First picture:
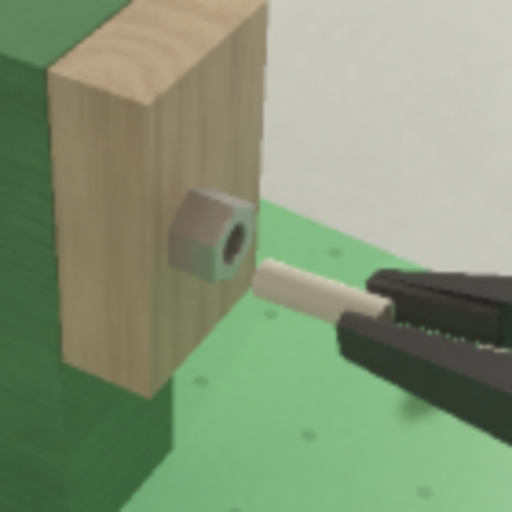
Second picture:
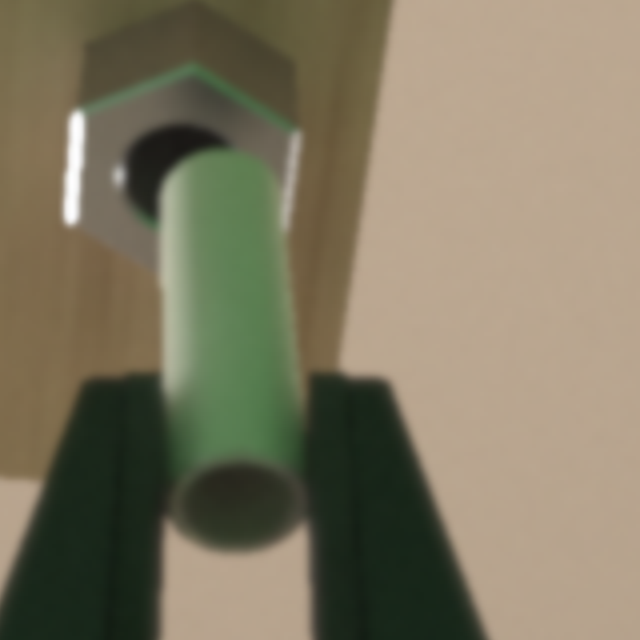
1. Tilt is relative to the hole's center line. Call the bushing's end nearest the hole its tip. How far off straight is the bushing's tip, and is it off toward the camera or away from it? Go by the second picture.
5°, toward the camera
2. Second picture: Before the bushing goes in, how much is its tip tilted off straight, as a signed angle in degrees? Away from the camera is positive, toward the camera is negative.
-5°
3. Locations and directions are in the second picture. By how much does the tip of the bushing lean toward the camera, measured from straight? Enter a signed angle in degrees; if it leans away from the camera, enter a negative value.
5°
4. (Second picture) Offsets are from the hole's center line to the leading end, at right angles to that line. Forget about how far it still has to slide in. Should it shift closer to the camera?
No
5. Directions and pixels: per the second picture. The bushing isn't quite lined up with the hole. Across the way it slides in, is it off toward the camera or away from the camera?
toward
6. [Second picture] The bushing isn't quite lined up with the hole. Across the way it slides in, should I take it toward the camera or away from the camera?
away
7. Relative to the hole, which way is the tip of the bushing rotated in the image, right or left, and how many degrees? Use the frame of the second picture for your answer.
Left, 2 degrees
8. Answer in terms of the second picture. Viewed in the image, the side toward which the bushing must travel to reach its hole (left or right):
Left
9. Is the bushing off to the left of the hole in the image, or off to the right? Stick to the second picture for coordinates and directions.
It's off to the right.
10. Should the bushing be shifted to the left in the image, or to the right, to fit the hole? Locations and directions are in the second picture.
It should be shifted to the left.
